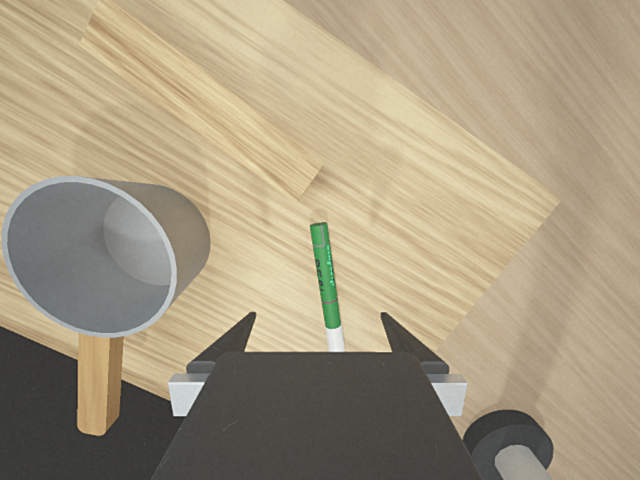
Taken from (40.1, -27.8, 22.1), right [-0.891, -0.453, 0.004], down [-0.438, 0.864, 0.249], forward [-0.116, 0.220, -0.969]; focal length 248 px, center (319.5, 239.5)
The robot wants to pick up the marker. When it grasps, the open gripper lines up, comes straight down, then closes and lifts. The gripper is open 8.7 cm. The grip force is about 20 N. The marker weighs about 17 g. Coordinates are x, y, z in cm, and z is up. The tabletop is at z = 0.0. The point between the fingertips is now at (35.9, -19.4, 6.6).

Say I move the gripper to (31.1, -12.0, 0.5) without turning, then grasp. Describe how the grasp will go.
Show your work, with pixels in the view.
Open fingertips: (285, 358) and (369, 359)
Their height above the table: 0.5 cm
Way in: clear.
The fingers overlap it by 1.1 cm from their tips.
They only catch its edge, so the first finger pushes it aside.
Answer: A finger catches its edge, and pushes it aside.

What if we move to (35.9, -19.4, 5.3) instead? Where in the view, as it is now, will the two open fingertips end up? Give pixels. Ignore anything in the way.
(260, 305) and (376, 305)

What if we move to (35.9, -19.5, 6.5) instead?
(257, 312) and (380, 313)
